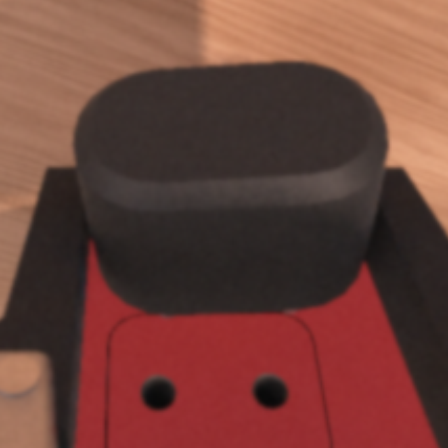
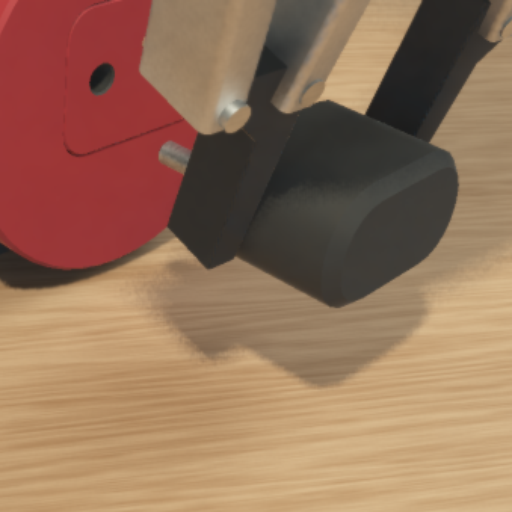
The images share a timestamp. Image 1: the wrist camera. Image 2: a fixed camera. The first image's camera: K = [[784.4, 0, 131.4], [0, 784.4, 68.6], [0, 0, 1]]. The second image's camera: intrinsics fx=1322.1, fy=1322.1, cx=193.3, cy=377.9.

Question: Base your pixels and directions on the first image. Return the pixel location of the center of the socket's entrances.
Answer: (214, 392)
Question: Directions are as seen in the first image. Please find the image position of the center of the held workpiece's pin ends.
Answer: (228, 304)
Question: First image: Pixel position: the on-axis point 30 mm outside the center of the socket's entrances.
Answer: (222, 302)
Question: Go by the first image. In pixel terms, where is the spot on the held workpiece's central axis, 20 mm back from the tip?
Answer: (228, 233)
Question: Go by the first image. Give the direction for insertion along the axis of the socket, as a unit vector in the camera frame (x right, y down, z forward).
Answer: [0.03, 0.72, 0.70]
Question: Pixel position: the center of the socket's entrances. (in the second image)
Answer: (139, 67)
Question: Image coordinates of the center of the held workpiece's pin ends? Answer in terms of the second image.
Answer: (200, 136)
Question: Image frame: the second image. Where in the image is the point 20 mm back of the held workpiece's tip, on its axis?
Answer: (286, 177)
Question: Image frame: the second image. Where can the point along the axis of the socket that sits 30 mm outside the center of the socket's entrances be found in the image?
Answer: (257, 127)
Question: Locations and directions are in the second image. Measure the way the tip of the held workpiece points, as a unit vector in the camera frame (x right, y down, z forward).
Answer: [-0.74, -0.45, 0.49]
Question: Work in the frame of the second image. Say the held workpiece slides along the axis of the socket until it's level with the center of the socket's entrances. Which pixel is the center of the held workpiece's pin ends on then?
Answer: (130, 98)
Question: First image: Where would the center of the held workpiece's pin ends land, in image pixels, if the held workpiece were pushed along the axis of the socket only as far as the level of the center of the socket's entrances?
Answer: (222, 358)
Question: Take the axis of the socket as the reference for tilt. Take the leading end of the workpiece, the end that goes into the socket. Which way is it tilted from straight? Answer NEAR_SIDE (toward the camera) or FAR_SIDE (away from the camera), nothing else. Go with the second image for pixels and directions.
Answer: NEAR_SIDE
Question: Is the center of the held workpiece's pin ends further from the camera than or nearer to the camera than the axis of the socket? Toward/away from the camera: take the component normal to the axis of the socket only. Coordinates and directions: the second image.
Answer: Further
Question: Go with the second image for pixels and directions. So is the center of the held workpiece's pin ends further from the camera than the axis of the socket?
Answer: Yes
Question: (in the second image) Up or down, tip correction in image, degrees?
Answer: Up 2°
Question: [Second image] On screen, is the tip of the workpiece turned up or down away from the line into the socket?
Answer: down
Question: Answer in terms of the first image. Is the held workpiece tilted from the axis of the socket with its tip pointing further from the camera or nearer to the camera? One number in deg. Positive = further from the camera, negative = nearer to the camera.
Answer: 1
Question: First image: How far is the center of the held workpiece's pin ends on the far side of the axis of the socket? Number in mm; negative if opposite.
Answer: 6.1
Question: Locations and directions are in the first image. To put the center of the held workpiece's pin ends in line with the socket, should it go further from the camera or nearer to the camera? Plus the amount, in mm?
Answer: 6.1 mm nearer
